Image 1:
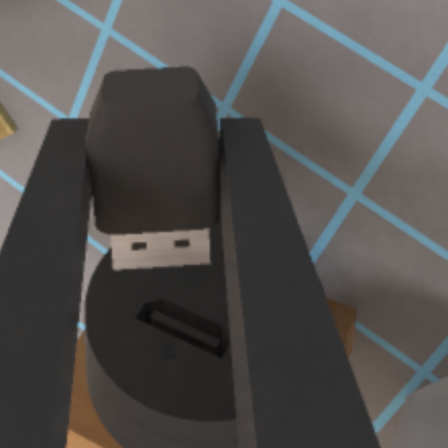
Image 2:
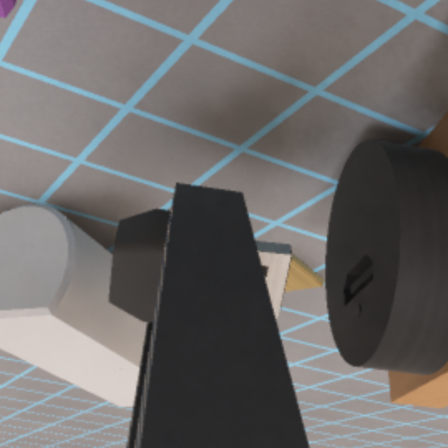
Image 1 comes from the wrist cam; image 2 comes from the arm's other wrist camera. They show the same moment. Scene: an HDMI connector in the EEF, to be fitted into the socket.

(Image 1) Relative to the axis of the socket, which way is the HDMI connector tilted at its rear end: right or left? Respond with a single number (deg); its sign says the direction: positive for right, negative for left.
-4

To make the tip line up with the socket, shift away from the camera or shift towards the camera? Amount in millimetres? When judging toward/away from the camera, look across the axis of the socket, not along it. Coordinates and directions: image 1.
Towards, 1.7 mm

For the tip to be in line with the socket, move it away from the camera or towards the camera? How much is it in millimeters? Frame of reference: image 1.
Towards, 1.7 mm

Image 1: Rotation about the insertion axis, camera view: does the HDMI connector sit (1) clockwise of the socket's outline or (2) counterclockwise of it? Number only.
2

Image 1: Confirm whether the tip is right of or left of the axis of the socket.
Left

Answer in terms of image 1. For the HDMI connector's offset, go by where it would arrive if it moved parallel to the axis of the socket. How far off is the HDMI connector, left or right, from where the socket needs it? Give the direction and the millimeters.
3.7 mm left

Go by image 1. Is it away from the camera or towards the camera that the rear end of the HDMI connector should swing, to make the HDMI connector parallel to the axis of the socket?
Towards

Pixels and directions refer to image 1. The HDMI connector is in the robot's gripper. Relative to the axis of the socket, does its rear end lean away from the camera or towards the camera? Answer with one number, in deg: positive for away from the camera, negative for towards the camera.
2
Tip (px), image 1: [162, 255]
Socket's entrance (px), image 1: [185, 324]
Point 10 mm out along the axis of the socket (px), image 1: [186, 275]
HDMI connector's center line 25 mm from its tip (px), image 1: [152, 113]
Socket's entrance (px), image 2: [357, 278]
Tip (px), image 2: [284, 278]
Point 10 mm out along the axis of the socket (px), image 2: [301, 271]
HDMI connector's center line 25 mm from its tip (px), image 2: [141, 263]
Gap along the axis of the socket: 11.8 mm
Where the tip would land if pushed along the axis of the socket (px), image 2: [349, 287]
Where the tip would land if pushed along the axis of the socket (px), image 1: [161, 314]

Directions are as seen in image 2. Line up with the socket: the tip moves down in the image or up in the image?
Up

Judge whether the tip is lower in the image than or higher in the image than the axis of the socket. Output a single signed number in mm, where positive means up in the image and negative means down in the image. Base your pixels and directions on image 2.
-1.5
